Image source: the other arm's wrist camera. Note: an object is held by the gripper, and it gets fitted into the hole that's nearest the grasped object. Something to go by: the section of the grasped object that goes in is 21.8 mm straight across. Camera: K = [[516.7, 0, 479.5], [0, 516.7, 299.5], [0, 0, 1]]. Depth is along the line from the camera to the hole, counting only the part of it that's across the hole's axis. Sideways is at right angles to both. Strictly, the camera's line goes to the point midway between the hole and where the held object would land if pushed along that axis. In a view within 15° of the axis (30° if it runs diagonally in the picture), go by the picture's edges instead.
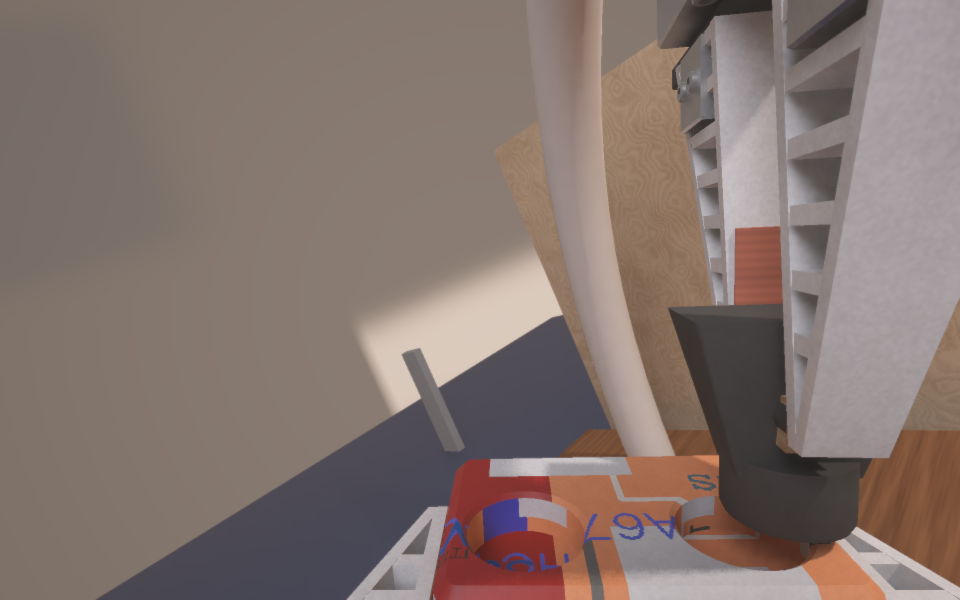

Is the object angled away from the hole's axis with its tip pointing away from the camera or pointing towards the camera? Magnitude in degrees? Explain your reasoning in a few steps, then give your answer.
Tip at (784, 510)
10 mm back along its center line: (785, 458)
If it were straight, that would be at (787, 459)
The difference has a component of 1.6 px away from the camera
At about 2.49 px/mm, that's 1.6 / 2.49 = 0.6 mm
Its back end leans asin(0.6 / 10) = 3° that way, so its tip points towards the camera
Answer: 3 degrees towards
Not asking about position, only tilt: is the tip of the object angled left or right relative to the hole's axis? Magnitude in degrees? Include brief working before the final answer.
Tip at (784, 510)
10 mm back along its center line: (785, 458)
If it were straight, that would be at (787, 459)
The difference has a component of 2.2 px left
At about 6.53 px/mm, that's 2.2 / 6.53 = 0.3 mm
Its back end leans asin(0.3 / 10) = 2° that way, so its tip points right
Answer: 2 degrees right
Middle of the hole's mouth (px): (739, 524)
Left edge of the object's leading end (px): (722, 498)
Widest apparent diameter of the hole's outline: 139 px
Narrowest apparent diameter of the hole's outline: 67 px
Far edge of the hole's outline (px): (742, 494)
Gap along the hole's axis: 3.5 mm
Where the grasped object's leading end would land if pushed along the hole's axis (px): (782, 527)
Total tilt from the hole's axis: 4 degrees
